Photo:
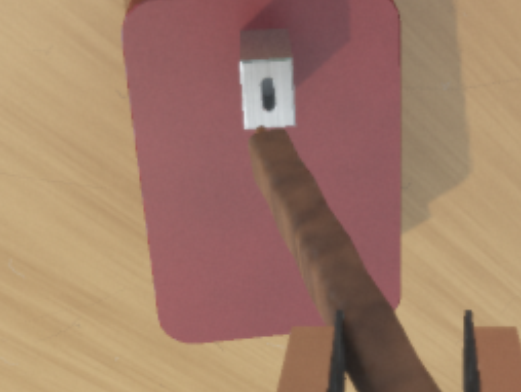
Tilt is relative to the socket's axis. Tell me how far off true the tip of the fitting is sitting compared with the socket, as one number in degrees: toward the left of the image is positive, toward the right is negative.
11°
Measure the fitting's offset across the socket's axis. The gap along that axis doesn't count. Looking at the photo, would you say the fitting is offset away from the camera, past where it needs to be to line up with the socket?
Yes
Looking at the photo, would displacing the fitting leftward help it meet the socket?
No
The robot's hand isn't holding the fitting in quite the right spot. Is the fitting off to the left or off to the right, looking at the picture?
It's off to the left.
